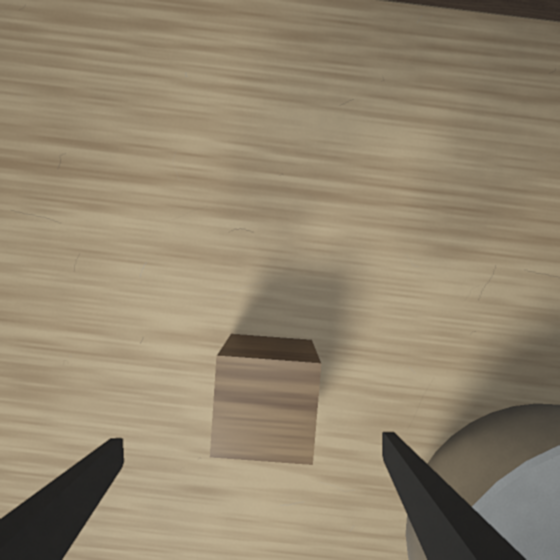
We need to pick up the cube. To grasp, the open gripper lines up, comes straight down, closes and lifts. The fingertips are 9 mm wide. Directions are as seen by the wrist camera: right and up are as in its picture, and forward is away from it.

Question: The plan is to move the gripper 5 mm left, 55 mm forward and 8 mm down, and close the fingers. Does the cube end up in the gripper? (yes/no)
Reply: yes

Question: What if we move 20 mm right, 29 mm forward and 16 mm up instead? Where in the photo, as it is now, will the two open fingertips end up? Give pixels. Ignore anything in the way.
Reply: (206, 375) and (411, 370)

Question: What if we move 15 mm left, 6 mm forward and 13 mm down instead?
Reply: (86, 481) and (331, 476)
